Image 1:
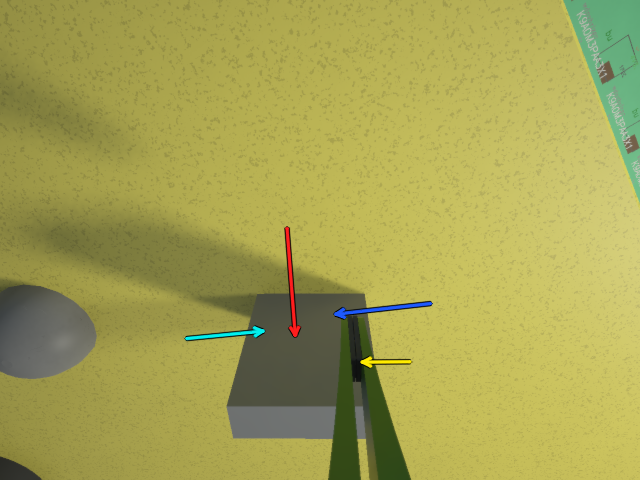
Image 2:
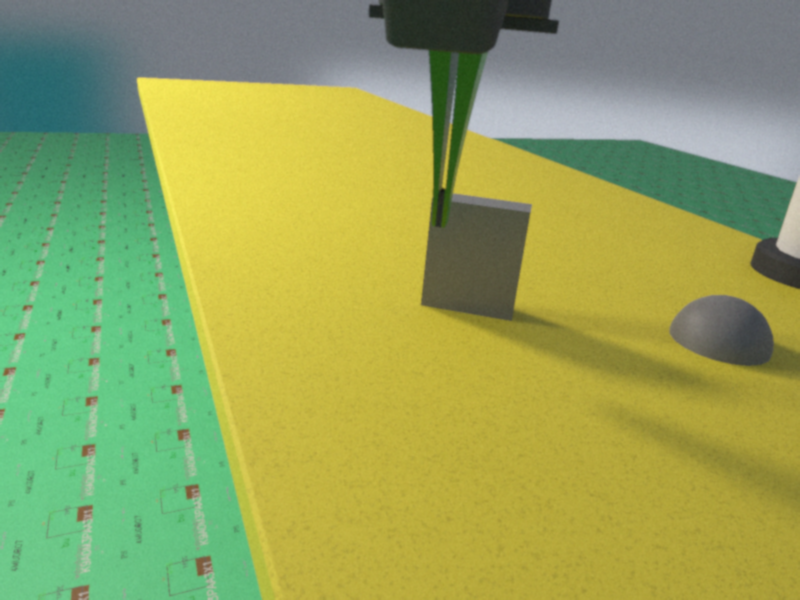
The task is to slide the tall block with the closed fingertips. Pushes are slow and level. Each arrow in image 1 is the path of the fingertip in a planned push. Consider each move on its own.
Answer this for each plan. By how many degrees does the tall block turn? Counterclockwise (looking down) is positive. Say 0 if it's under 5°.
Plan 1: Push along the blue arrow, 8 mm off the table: 0
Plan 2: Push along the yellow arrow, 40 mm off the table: 0
